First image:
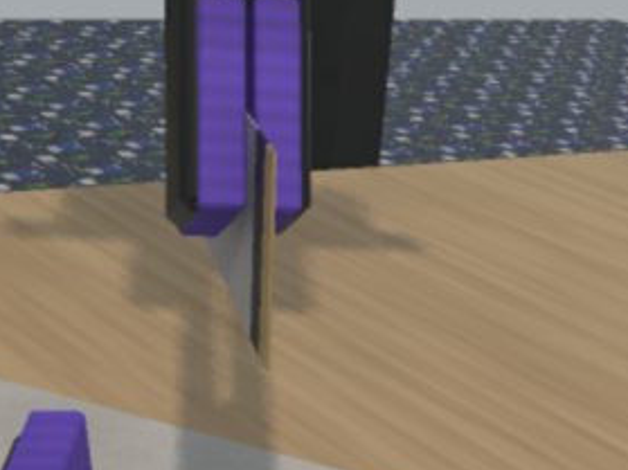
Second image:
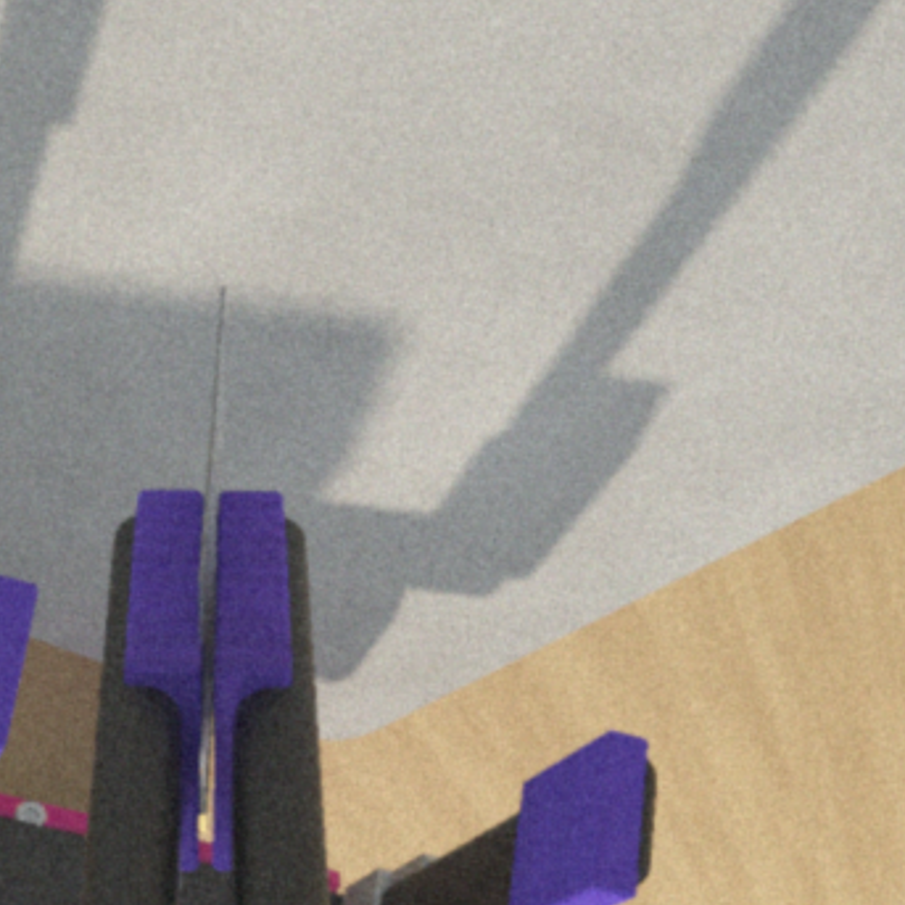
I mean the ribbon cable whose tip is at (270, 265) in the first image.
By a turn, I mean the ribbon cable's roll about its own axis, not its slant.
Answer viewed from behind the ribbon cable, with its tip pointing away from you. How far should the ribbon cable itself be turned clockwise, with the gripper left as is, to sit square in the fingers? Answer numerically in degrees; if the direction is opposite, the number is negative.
-3

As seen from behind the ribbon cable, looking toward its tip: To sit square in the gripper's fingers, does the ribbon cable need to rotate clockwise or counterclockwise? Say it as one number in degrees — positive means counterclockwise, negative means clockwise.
+3
